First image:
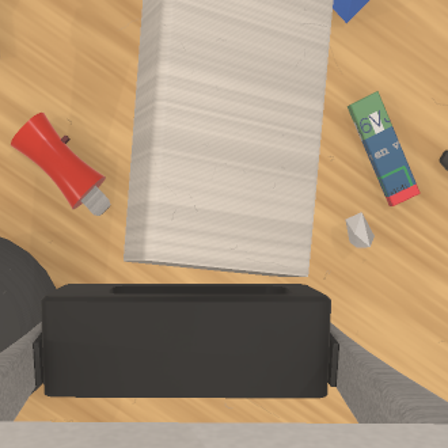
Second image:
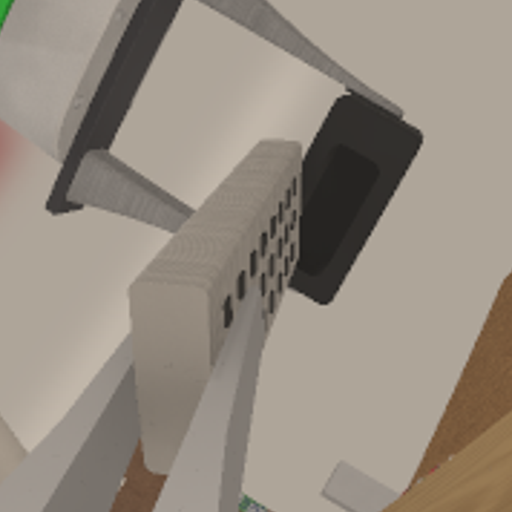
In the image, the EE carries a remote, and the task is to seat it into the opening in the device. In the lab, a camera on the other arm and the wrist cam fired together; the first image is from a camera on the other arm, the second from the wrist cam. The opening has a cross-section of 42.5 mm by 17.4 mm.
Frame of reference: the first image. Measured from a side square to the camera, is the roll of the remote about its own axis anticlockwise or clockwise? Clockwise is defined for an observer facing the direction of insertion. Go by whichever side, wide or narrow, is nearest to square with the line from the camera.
anticlockwise

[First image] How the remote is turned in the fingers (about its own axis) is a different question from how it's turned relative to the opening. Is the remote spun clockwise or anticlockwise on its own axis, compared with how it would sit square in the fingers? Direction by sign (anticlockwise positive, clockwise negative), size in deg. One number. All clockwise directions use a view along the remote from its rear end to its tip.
-4

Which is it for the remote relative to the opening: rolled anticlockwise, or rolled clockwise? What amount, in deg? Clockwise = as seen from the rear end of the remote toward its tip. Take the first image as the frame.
25 deg anticlockwise

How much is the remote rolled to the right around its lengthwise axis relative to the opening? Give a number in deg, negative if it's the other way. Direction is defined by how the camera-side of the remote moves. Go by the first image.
25

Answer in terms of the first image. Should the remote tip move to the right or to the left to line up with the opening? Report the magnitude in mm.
4 mm left

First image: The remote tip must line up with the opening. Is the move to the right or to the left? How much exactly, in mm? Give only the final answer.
4 mm left

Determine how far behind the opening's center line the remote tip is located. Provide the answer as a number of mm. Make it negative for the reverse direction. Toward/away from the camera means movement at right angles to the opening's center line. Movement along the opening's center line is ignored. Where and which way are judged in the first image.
-14

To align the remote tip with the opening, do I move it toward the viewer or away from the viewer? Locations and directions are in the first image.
away

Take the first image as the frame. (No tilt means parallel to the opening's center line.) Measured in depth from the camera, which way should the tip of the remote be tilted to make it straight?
Away from the camera

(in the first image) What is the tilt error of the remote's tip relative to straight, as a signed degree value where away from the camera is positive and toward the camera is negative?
-7°
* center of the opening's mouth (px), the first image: (199, 289)
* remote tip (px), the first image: (217, 269)
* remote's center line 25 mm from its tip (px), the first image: (227, 150)
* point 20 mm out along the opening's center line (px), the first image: (200, 203)
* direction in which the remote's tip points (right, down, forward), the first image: [-0.08, 1.00, 0.05]
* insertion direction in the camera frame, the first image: [0.00, 0.99, 0.17]
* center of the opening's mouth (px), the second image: (327, 211)
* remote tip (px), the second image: (278, 201)
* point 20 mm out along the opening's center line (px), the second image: (315, 223)
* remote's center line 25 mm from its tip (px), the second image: (263, 226)
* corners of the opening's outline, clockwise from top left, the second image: (335, 139), (383, 167), (319, 281), (272, 253)
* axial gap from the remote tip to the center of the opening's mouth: 6 mm
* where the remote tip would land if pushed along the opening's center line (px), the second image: (282, 198)
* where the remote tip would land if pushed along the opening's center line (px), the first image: (217, 297)

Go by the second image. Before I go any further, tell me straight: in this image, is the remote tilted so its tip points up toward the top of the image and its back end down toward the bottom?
Yes
